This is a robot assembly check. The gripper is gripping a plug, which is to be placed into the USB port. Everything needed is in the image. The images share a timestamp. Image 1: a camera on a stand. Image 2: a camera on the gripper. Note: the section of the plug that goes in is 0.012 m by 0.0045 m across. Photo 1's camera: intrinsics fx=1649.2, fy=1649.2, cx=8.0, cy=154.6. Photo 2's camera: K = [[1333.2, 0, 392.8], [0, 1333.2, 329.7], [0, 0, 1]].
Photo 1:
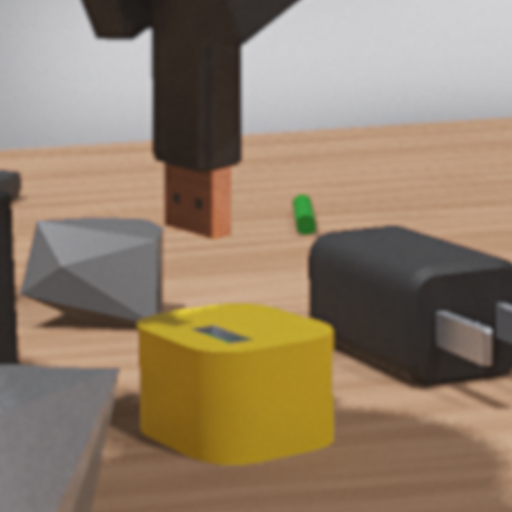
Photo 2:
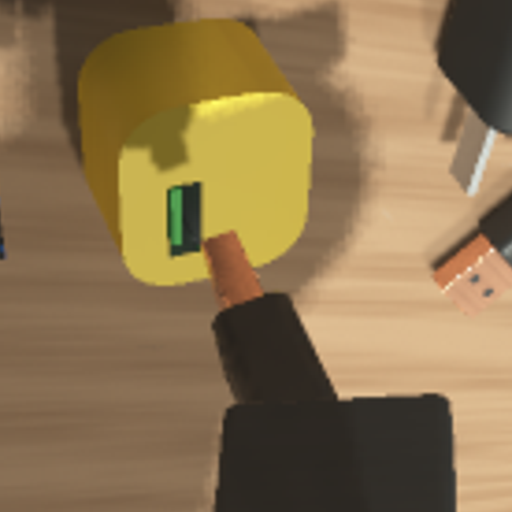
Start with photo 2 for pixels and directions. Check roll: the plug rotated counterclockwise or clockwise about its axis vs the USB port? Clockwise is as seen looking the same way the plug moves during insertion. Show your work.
Across its tip, its midline runs from (207, 271) to (241, 259)
Matched to the USB port, that would run from (207, 268) to (241, 262)
So it's rolled about 12° counterclockwise
Answer: counterclockwise
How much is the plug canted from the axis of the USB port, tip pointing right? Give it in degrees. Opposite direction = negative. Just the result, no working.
+3
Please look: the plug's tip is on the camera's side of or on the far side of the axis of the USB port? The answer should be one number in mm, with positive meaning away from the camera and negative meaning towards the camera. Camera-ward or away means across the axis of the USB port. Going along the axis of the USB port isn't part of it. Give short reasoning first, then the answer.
Photo 2: tip at (224, 265), USB port at (184, 220)
Photo 1: tip at (197, 231), USB port at (221, 334)
Let g be the gap along the axis, d the offset away from photo 2's camera, and s the offset to the right in photo 2
s ≈ 1.8 mm
In photo 2 it looks 7.3 mm out along the axis: 0.68 g + 0.73 d - 0.01 s = 7.3
In photo 1 it looks 17.4 mm out along the axis: 0.97 g - 0.15 d + 0.2 s = 17.4
Solving: g = 16.7 mm, d = -5.5 mm
Answer: -5.5
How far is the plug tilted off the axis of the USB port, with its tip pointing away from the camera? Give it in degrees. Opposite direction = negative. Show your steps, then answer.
Tip at (224, 265)
20 mm back along its center line: (278, 384)
If it were straight, that would be at (283, 373)
The difference has a component of 7.3 px away from the camera
At about 5.46 px/mm, that's 7.3 / 5.46 = 1.3 mm
Its back end leans asin(1.3 / 20) = 4° that way, so its tip points towards the camera
Answer: -4
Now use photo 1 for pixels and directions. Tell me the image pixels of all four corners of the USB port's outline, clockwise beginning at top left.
(189, 328), (213, 324), (254, 339), (229, 344)
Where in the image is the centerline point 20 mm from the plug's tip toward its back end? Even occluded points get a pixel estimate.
(196, 115)
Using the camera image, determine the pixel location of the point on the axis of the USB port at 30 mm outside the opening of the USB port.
(216, 157)
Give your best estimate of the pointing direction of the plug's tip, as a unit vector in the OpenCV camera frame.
[0.03, 0.97, 0.23]
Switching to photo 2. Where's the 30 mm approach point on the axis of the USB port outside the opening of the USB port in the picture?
(264, 369)
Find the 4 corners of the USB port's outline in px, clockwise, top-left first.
(166, 187), (201, 180), (201, 251), (168, 258)
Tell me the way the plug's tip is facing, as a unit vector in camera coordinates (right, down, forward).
[-0.38, -0.72, 0.58]
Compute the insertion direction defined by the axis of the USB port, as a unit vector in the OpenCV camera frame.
[-0.42, -0.66, 0.63]
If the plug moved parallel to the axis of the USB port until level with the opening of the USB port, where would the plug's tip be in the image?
(181, 186)
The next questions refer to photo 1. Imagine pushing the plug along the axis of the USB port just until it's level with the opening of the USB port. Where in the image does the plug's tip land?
(200, 327)
